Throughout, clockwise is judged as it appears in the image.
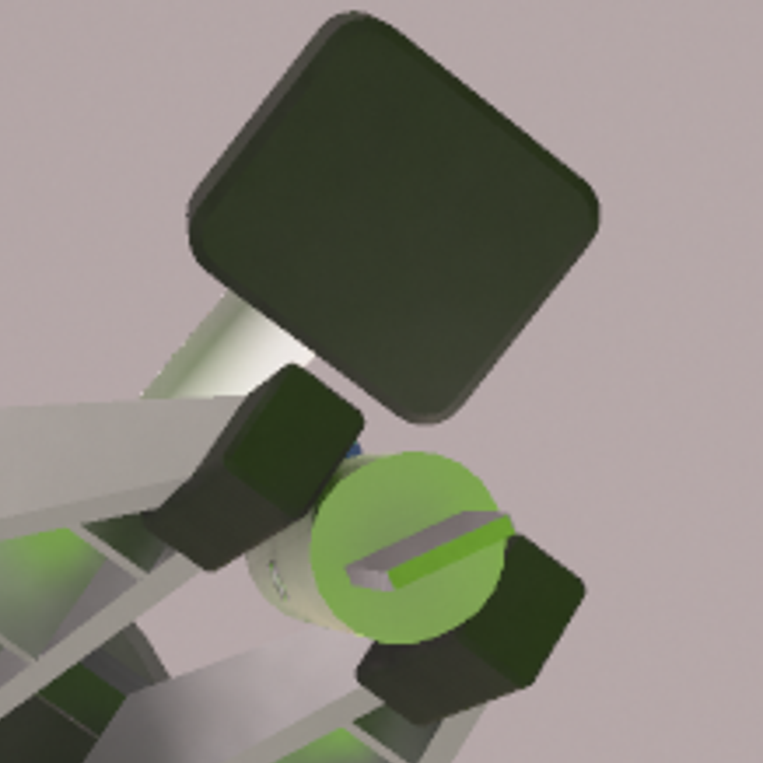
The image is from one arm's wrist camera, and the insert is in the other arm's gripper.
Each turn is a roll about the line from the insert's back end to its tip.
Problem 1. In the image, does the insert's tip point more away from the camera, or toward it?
toward

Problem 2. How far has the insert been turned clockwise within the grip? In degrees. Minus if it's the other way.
29
